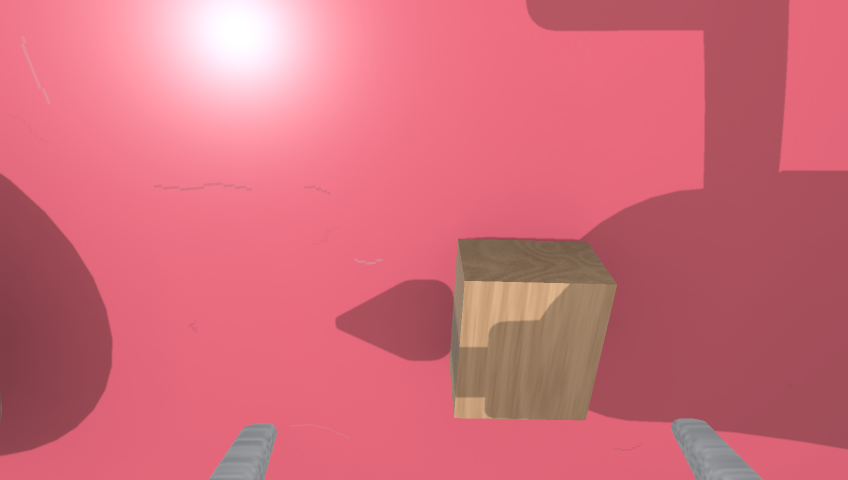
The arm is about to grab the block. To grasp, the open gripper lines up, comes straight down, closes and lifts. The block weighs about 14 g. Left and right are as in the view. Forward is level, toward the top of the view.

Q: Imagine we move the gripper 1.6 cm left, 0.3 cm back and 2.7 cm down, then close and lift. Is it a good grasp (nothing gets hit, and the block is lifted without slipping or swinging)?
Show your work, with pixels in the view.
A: Open fingertips: (240, 352) and (554, 349)
Their height above the table: 0.8 cm
Way in: a finger hits the block at (587, 374).
Answer: No.

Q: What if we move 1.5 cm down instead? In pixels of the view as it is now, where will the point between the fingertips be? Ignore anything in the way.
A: (467, 376)

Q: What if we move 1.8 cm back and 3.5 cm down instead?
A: (458, 378)
